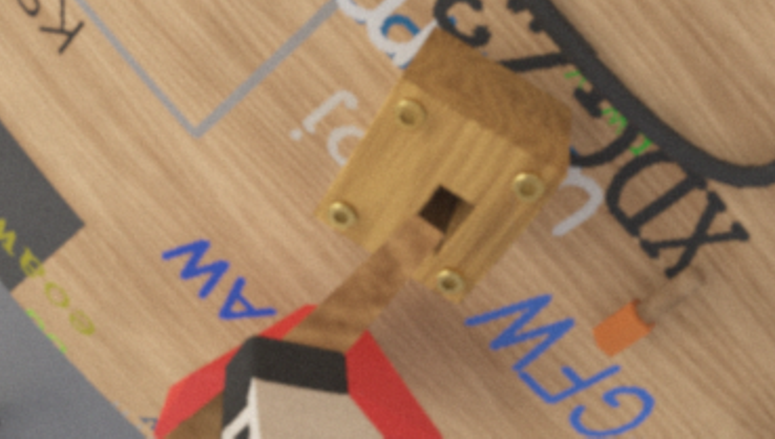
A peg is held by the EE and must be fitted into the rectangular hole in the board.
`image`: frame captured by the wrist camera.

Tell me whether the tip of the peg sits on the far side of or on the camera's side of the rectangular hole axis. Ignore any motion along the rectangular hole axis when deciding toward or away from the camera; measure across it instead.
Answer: camera's side
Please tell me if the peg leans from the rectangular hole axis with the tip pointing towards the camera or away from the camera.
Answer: away
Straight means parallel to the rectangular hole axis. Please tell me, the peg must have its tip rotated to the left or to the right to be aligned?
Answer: To the left.
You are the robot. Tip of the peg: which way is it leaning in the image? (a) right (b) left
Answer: a
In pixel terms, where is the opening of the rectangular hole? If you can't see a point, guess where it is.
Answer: x=438, y=221
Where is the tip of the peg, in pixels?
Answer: x=410, y=248
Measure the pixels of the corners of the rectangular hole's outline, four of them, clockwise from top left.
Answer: x=439, y=185, x=476, y=208, x=438, y=255, x=402, y=234
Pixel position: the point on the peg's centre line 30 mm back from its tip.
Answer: x=341, y=321
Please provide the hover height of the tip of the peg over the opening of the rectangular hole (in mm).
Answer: 13.5 mm
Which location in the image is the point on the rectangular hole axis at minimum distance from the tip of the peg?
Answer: x=423, y=258
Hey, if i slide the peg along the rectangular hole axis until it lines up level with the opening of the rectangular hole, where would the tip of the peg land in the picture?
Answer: x=426, y=211
